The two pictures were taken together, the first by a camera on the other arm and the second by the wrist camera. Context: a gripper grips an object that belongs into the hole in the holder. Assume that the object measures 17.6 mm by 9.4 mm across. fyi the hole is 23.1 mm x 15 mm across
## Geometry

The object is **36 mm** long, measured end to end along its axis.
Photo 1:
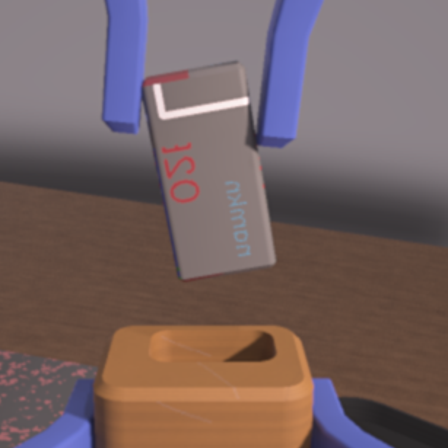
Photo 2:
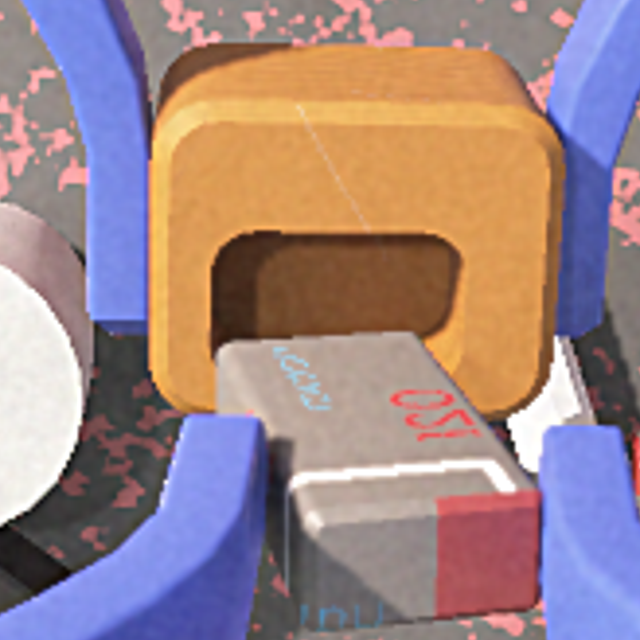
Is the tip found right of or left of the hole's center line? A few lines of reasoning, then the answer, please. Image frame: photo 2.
Tip at (317, 385), hole at (338, 310)
Gap along the axis ≈ 14.3 mm
Pushed straight in, it lands at (309, 329)
Its miss has a component of 30.7 px left
Scale that way ≈ 11.05 px/mm
Offset = 30.7 / 11.05 = 2.8 mm
=> Left

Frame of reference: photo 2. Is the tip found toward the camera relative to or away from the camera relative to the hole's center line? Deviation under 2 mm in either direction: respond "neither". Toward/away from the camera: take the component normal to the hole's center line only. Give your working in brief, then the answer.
Photo 2: tip at (317, 385), hole at (338, 310)
Photo 1: tip at (226, 268), hole at (212, 345)
Let g be the gap along the axis, d the offset away from photo 2's camera, and s the offset to the right in photo 2
s ≈ -2.8 mm
In photo 2 it looks 5.9 mm out along the axis: 0.33 g + 0.94 d + 0.02 s = 5.9
In photo 1 it looks 13.9 mm out along the axis: 0.92 g + 0.39 d - 0.07 s = 13.9
Solving: g = 14.3 mm, d = 1.3 mm
=> neither

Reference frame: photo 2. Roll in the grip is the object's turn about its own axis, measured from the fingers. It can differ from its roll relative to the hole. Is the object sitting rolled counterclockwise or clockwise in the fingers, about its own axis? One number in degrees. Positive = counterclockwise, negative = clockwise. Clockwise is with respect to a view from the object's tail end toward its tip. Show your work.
Across its tip, its midline runs from (224, 392) to (407, 379)
Square in the fingers, that would run from (224, 392) to (407, 379)
So it's rolled about 0°
=> 0

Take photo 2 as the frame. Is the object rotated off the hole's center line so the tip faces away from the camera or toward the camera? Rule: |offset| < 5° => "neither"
neither

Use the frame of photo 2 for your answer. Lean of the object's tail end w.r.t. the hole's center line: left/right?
Right

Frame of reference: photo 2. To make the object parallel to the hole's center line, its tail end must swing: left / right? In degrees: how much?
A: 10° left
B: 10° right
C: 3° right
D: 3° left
A
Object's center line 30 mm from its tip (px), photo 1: (197, 103)
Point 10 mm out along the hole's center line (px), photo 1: (212, 294)
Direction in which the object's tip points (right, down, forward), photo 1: [0.17, 0.94, 0.30]
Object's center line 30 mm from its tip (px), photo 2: (408, 533)
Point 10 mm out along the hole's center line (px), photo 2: (344, 348)
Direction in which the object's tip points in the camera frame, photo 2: [-0.27, -0.28, 0.92]
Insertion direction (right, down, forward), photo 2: [-0.10, -0.28, 0.95]
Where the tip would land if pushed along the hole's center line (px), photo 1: (226, 341)
